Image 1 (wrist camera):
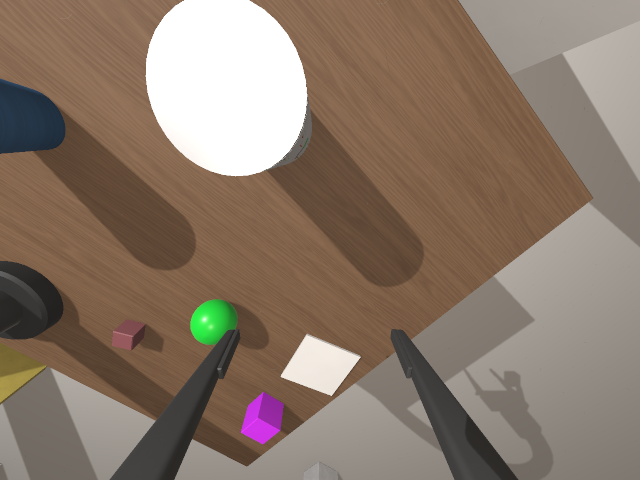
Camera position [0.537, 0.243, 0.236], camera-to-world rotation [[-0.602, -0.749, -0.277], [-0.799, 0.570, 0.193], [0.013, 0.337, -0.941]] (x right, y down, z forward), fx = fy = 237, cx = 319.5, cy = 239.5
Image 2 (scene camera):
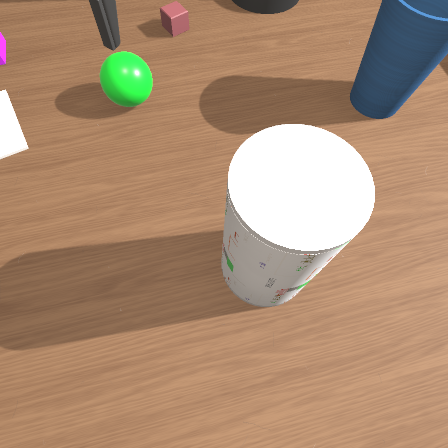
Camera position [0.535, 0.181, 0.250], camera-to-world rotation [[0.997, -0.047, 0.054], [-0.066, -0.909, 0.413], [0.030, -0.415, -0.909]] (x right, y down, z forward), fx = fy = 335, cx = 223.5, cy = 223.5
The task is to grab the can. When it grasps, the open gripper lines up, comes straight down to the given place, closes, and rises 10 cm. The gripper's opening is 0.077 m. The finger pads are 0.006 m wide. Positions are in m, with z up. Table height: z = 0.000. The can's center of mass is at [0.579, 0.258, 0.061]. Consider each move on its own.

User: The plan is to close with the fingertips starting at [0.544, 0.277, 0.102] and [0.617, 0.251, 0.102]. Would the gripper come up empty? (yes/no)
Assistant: no

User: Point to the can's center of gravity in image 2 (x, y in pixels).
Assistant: [277, 234]

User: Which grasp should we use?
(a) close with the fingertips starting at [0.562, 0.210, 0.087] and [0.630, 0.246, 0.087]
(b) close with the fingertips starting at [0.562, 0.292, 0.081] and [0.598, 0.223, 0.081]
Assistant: (b)
